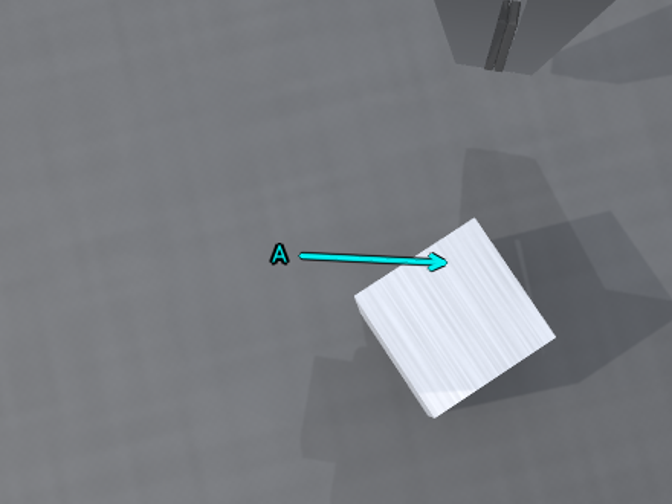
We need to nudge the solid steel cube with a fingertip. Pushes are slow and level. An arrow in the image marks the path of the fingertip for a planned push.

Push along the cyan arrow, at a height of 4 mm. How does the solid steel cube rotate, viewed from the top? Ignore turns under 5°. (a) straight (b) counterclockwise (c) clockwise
c
